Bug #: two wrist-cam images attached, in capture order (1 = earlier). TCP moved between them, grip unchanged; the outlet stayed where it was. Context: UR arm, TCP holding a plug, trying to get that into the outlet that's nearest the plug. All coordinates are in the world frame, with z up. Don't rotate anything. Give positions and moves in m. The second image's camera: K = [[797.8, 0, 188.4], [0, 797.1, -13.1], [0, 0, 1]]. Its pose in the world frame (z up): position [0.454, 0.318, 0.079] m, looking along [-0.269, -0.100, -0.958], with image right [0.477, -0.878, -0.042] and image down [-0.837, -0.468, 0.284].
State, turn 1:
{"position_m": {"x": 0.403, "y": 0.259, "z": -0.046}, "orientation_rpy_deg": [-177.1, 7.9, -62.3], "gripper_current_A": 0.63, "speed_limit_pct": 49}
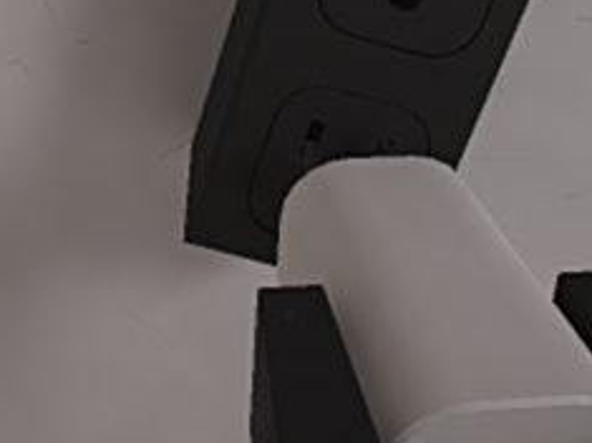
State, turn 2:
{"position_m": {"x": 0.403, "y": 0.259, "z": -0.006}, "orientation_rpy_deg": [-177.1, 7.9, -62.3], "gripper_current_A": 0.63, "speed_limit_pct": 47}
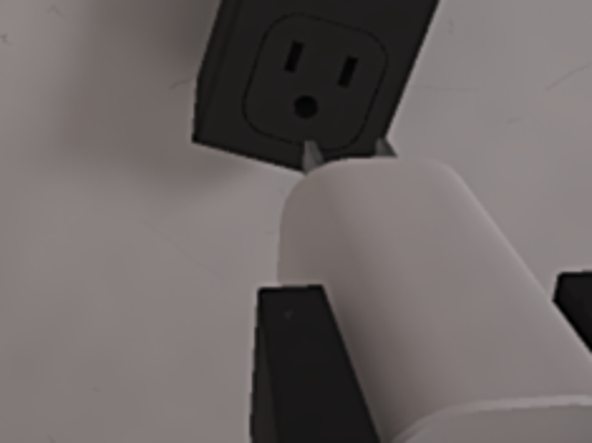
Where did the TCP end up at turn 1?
{"x": 0.403, "y": 0.259, "z": -0.046}
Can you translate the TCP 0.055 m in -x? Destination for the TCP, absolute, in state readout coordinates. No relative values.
{"x": 0.348, "y": 0.259, "z": -0.006}
